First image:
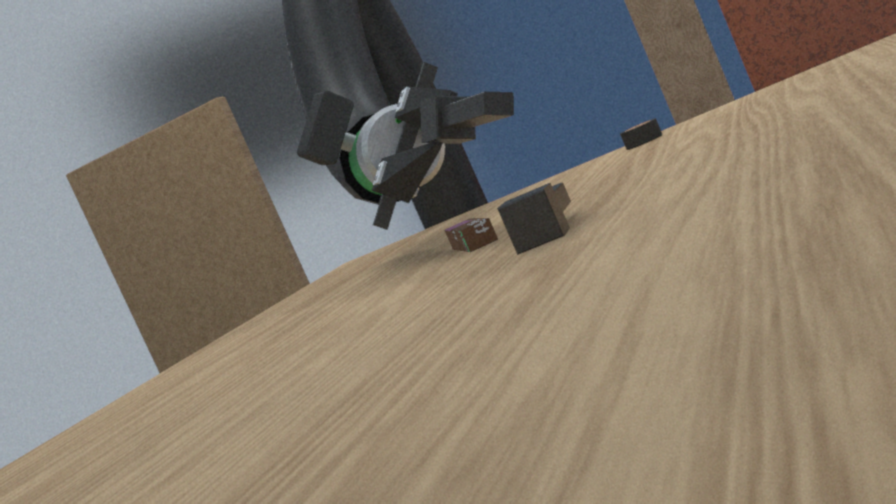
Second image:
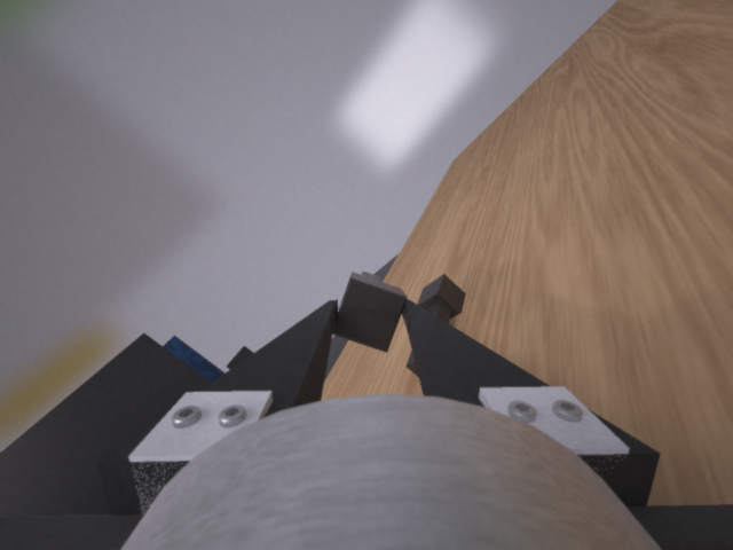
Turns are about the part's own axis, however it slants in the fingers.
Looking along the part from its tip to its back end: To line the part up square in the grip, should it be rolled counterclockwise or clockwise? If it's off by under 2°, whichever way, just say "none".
Clockwise
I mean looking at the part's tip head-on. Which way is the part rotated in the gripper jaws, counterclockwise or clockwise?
Counterclockwise
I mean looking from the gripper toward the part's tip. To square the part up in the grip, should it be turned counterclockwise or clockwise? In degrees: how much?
Counterclockwise, 20°
